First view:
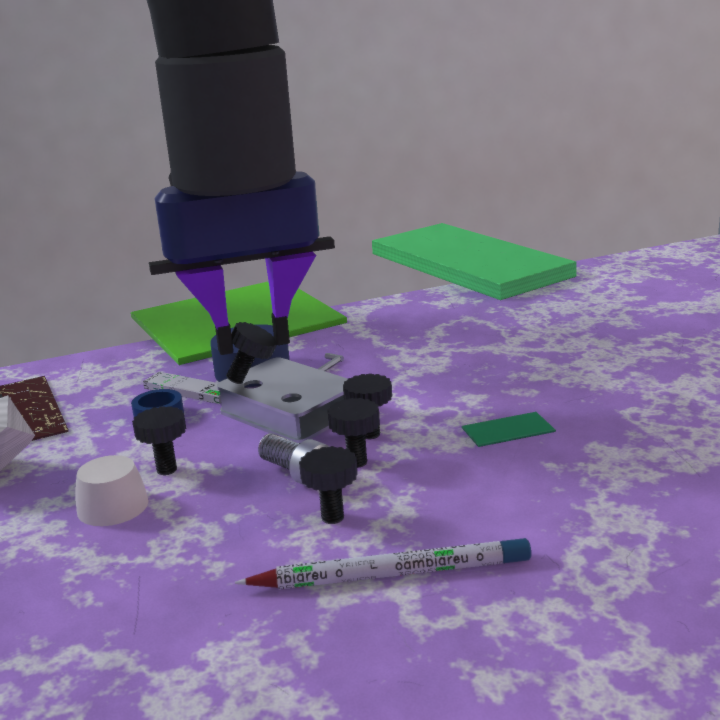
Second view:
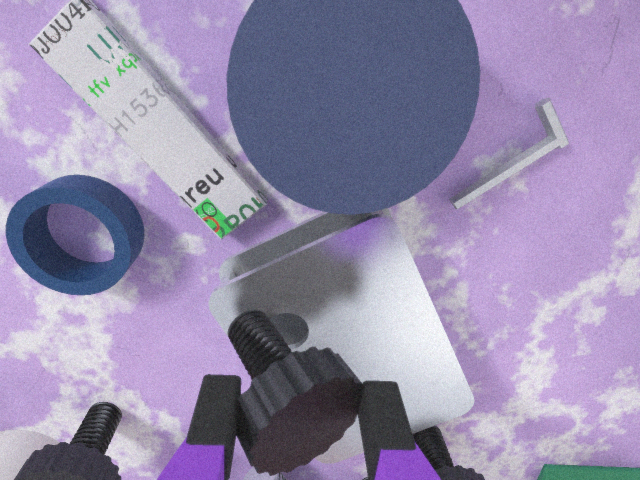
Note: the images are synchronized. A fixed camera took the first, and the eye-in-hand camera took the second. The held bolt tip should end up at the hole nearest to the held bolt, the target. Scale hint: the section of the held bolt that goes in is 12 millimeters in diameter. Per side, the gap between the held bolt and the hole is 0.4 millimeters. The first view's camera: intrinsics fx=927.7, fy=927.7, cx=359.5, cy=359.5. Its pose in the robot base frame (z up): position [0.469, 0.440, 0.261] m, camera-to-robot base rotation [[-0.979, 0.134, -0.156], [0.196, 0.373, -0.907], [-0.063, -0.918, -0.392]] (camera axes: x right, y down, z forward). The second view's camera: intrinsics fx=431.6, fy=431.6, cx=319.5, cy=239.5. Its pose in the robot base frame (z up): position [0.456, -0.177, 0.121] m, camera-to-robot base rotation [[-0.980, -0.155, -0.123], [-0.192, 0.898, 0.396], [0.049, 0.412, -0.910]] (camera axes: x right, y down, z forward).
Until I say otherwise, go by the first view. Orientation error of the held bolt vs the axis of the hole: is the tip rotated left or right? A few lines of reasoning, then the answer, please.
Tip at (234, 379)
30 mm back along its center line: (253, 339)
If it were straight, that would be at (228, 335)
The difference has a component of 24.4 px right
At about 1.61 px/mm, that's 24.4 / 1.61 = 15.2 mm
Its back end leans asin(15.2 / 30) = 30° that way, so its tip points left
Answer: left

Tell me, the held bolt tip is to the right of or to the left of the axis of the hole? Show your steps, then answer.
Tip at (234, 379), hole at (252, 384)
Gap along the axis ≈ 3.9 mm
Pushed straight in, it lands at (235, 384)
Its miss has a component of 17.8 px left
Scale that way ≈ 1.58 px/mm
Offset = 17.8 / 1.58 = 11.3 mm
Answer: left

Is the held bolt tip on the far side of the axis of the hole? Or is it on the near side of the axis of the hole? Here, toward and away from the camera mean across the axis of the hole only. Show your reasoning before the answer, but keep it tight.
The first view: tip at (234, 379), hole at (252, 384)
The second view: tip at (247, 325), hole at (286, 331)
Let g be the gap along the axis, d the offset away from the first view's camera, and s the offset to the right in the first view
s ≈ -11.2 mm
In the first view it looks 4.6 mm out along the axis: 0.91 g + 0.41 d = 4.6
In the second view it looks -1.4 mm out along the axis: 0.59 g - 0.79 d + 0.13 s = -1.4
Solving: g = 3.8 mm, d = 2.8 mm
Answer: far side
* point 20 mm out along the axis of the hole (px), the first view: (249, 355)
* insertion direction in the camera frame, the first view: [0.06, 0.92, 0.39]
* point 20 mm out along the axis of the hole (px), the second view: (284, 381)
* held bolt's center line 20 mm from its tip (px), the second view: (281, 379)
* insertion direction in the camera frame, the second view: [-0.05, -0.41, 0.91]
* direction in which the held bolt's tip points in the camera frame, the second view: [-0.52, -0.50, 0.69]
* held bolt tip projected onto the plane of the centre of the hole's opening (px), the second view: (248, 317)
